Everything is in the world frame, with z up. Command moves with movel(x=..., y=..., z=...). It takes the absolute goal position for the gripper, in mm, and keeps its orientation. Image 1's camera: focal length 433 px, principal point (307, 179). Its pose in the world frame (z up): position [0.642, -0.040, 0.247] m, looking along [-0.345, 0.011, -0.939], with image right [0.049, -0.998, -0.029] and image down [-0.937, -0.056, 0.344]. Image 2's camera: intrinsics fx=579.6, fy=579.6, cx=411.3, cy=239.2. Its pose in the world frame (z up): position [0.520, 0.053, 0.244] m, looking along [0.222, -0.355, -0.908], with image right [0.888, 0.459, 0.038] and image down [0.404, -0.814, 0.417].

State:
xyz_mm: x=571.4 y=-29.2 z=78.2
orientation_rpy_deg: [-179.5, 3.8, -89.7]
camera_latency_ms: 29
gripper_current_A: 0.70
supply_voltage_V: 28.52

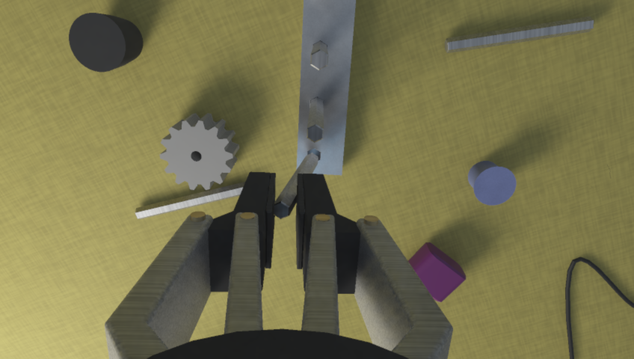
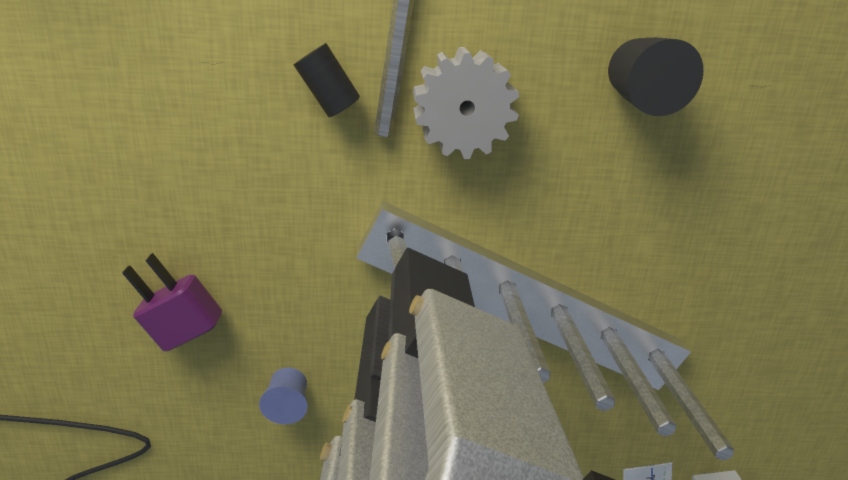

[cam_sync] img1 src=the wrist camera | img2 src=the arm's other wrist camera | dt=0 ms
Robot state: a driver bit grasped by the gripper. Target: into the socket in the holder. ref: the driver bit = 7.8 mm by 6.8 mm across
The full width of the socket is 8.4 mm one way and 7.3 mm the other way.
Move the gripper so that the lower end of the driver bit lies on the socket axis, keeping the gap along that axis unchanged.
movel(x=571.3, y=-30.1, z=78.2)
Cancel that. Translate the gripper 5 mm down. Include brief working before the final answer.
Now at x=571.4 y=-29.2 z=78.2
Move by x=0.0 y=0.0 z=-5.0
x: 571.4 + 0.0 = 571.4
y: -29.2 + 0.0 = -29.2
z: 78.2 - 5.0 = 73.2
Answer: movel(x=571.4, y=-29.2, z=73.2)
